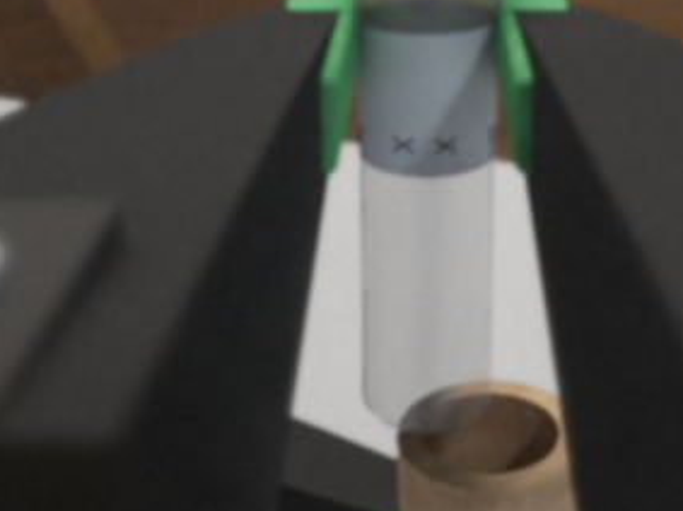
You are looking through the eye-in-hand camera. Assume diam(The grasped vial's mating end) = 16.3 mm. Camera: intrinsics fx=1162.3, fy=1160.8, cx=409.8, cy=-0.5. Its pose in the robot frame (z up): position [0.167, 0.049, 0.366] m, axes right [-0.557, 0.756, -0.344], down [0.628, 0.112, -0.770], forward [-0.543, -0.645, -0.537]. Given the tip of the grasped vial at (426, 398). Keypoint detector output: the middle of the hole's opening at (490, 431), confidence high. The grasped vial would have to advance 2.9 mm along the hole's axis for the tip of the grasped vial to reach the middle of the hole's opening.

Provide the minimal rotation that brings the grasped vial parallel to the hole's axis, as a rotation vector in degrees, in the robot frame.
[2, 1, 1]

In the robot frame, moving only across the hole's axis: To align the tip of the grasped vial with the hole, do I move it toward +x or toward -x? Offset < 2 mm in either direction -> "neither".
-x

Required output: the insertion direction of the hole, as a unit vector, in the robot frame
[0.46, 0.00, -0.89]

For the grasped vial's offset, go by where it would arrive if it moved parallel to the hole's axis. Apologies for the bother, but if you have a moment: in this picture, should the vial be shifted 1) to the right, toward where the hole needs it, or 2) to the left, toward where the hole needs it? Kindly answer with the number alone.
1

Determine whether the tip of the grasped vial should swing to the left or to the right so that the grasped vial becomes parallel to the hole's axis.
right

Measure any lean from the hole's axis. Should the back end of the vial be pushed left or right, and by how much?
Left, 3°

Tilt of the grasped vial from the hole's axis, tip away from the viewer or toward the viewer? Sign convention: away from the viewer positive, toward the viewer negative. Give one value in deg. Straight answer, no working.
1

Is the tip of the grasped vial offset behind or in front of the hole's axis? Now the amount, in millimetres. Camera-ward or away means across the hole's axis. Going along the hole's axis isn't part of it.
behind, 3 mm

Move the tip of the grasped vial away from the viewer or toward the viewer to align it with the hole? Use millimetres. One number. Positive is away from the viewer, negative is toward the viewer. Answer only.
-3
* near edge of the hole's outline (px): (494, 474)
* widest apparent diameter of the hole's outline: 138 px
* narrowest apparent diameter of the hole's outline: 81 px
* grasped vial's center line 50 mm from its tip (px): (426, 20)
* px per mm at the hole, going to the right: 8.0
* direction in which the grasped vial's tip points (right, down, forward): [0.00, 0.97, 0.25]
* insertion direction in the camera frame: [0.05, 0.97, 0.22]
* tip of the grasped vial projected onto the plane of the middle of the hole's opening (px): (427, 419)
